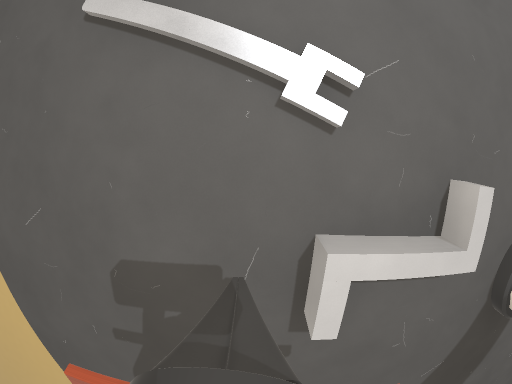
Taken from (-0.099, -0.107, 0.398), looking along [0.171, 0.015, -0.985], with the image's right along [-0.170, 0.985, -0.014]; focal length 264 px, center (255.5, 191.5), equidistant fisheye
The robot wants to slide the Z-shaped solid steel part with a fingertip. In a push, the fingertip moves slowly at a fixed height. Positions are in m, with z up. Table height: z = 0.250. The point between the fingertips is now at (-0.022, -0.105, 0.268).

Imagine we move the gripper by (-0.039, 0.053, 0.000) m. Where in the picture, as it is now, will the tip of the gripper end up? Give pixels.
(346, 235)

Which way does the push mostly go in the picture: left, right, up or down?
right

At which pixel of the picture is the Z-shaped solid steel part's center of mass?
(404, 255)

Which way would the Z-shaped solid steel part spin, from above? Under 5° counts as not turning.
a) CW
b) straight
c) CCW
a
